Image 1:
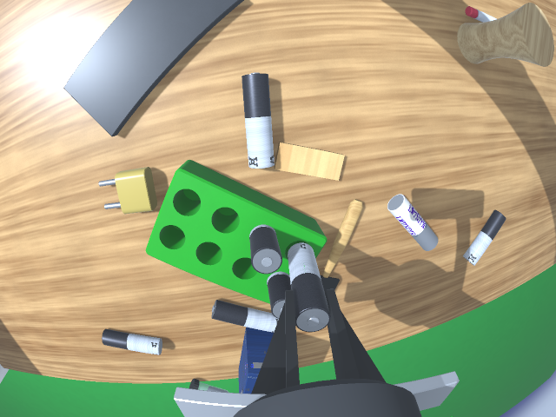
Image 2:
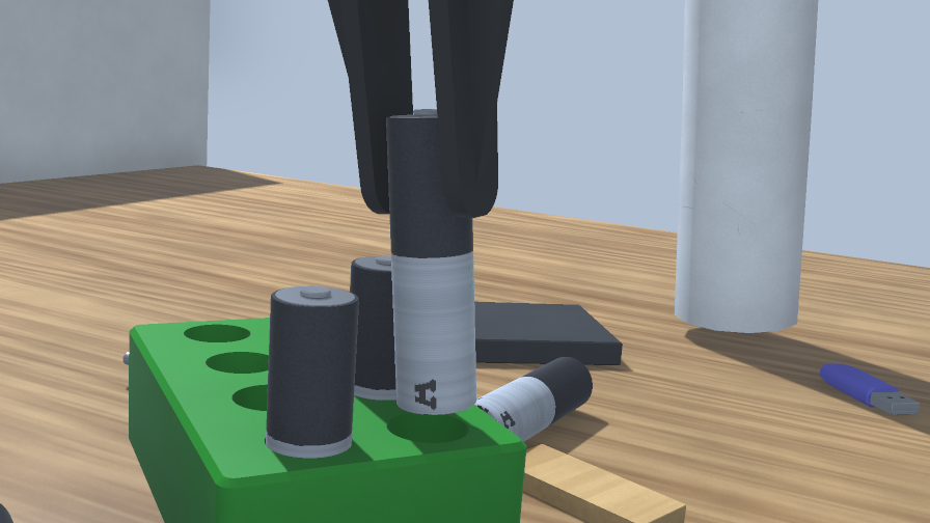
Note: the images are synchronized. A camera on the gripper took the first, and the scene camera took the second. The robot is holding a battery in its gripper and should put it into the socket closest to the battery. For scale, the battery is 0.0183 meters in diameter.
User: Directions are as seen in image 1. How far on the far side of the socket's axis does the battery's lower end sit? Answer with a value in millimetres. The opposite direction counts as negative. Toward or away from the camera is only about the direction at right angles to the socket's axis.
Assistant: -1.5

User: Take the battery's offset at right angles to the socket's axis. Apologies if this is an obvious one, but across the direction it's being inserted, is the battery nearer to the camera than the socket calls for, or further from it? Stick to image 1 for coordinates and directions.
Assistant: nearer
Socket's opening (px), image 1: (298, 252)
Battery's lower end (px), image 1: (300, 253)
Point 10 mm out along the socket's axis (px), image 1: (300, 259)
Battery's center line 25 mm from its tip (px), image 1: (304, 275)
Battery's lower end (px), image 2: (436, 402)
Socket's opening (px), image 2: (427, 427)
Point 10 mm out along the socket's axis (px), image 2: (430, 385)
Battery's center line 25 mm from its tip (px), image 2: (433, 295)
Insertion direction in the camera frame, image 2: [-0.07, 0.98, 0.20]
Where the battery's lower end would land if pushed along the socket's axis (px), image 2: (435, 425)
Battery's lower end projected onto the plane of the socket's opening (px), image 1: (299, 250)

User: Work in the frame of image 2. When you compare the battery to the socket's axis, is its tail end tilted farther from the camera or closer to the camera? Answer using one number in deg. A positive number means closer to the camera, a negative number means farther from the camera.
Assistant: -1

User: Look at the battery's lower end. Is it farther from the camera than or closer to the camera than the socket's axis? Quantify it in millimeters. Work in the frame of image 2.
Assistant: 1.1 mm farther

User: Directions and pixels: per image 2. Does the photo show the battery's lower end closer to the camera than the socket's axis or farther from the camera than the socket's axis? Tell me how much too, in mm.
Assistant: 1.1 mm farther
